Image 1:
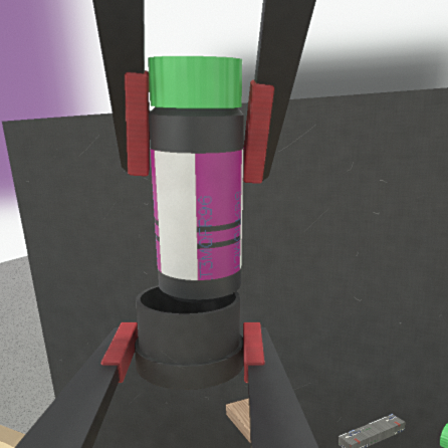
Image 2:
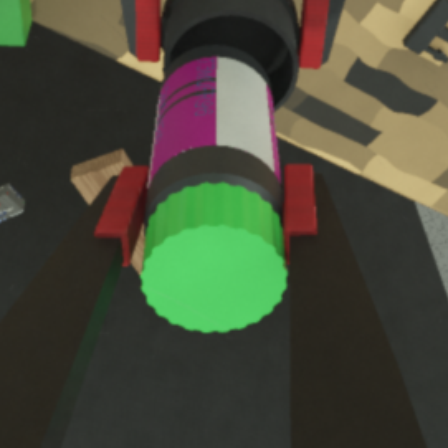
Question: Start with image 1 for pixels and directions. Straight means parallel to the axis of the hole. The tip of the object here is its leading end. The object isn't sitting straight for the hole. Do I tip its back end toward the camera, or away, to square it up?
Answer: Away
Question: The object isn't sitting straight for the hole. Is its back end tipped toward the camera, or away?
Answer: Toward
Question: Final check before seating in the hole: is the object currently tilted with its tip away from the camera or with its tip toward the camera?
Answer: It is tilted with its tip 4.2° away from the camera.
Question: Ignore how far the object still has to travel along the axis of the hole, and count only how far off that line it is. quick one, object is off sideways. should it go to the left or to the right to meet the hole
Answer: to the left
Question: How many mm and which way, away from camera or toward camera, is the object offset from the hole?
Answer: 4.9 mm away from the camera.
